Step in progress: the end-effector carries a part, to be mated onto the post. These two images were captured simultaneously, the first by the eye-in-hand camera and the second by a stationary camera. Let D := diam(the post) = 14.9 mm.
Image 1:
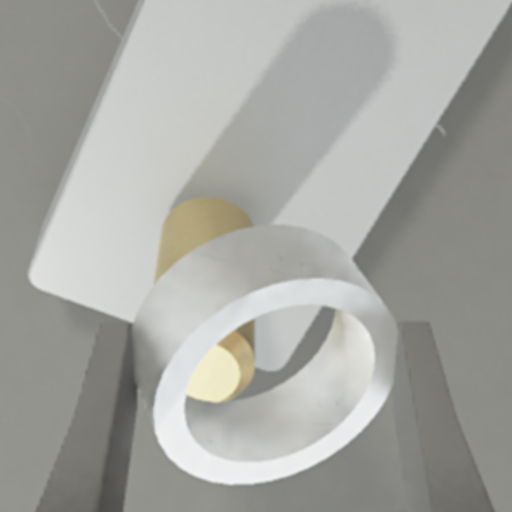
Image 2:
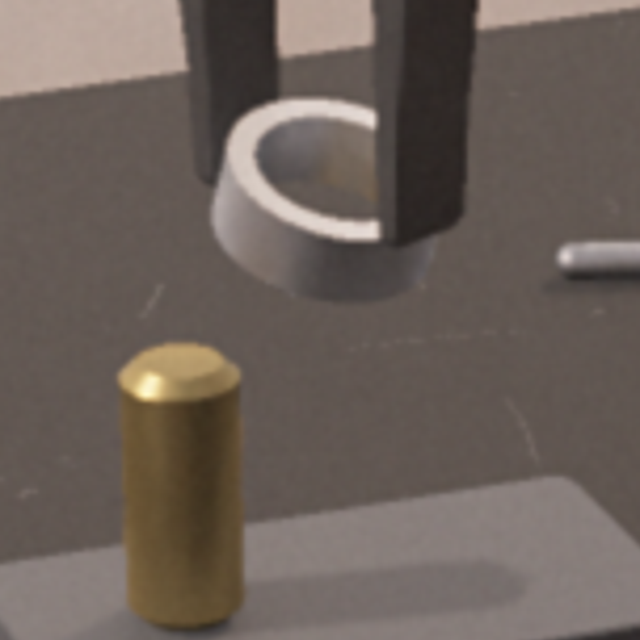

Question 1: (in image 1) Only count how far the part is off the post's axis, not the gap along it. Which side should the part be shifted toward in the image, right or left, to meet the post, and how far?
Left, 5.8 mm
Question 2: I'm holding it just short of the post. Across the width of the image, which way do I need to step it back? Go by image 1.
To the left.
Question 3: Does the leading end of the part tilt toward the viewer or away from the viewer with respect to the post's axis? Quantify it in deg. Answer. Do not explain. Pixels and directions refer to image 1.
0.6° toward
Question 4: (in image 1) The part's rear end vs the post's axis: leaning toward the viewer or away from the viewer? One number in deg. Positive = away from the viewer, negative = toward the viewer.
0.6
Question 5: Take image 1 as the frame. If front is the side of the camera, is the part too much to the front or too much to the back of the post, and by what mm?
Too much to the front, 18.6 mm.
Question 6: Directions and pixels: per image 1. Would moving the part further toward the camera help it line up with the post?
No
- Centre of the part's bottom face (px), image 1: (248, 327)
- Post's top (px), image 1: (198, 374)
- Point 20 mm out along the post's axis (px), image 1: (189, 485)
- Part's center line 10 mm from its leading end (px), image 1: (280, 384)
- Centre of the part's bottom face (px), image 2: (321, 234)
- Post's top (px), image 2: (179, 361)
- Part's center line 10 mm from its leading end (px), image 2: (338, 170)
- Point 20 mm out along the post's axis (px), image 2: (174, 210)
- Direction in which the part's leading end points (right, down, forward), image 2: [-0.16, 0.78, 0.61]
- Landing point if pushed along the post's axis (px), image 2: (323, 334)
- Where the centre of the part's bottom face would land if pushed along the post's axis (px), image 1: (249, 259)
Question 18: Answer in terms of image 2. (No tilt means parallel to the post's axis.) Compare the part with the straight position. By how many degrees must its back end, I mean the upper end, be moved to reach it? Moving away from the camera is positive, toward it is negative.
+16.2°
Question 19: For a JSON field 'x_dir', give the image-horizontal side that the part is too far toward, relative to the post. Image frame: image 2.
right
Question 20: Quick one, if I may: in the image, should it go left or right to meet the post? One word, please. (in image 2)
left
